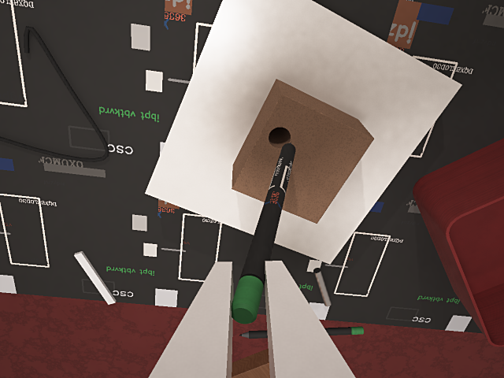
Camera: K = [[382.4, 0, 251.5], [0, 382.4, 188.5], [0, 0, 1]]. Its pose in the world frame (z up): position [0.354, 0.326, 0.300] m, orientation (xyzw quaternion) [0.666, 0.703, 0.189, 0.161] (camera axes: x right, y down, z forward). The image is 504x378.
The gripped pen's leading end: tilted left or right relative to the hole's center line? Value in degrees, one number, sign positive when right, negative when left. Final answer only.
12

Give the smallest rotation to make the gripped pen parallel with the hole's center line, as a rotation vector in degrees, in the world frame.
[-12, 0, 0]
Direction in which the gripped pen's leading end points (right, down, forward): [0.19, -0.46, 0.87]

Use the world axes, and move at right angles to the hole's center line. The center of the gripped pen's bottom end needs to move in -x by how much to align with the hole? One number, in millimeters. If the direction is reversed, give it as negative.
-1.0

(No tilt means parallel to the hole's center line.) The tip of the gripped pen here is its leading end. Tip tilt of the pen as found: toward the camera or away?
As found, the tip is tilted 4° away from the camera.

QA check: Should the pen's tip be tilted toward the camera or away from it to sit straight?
The tip should be tilted 4° toward the camera.
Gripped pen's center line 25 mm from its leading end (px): x=286, y=158
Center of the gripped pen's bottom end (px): x=290, y=143
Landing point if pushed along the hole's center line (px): x=288, y=136
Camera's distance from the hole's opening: 26.1 cm

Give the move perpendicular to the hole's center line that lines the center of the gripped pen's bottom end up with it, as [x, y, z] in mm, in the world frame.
[1.0, -6.0, 0.0]
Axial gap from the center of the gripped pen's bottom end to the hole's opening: 11.9 mm
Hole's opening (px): x=279, y=137

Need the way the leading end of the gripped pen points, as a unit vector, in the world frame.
[0.00, 0.21, -0.98]
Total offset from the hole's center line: 6.1 mm
